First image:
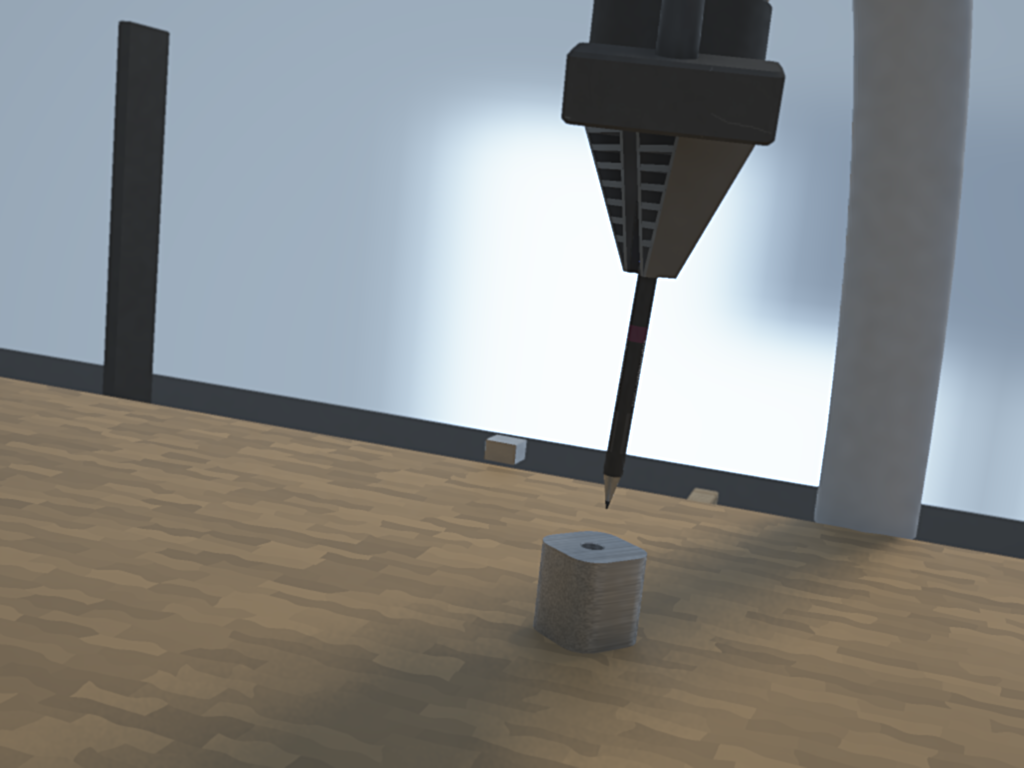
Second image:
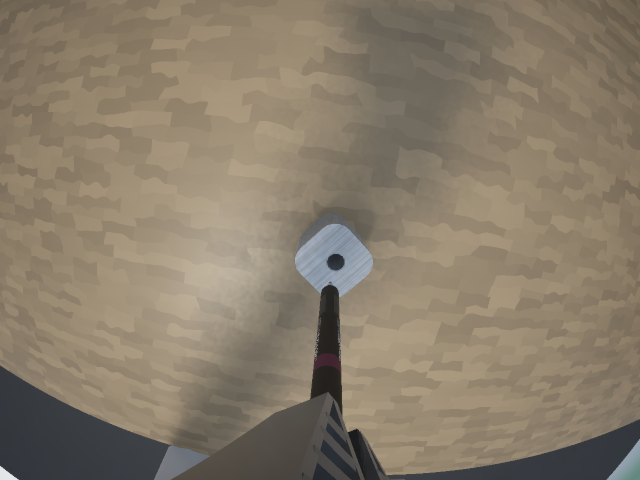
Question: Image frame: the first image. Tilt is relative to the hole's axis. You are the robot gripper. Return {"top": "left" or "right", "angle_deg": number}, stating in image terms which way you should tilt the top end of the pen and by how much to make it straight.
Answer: {"top": "left", "angle_deg": 3}
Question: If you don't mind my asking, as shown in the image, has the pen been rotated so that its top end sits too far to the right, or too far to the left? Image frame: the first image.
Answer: Its top end sits 3° too far to the right.
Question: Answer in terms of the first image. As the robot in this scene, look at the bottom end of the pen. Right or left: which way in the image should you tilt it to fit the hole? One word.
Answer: right
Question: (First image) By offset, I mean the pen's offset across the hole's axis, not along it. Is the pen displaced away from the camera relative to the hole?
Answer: Yes
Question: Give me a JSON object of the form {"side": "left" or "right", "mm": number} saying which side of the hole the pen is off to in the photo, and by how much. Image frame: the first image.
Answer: {"side": "right", "mm": 3.7}
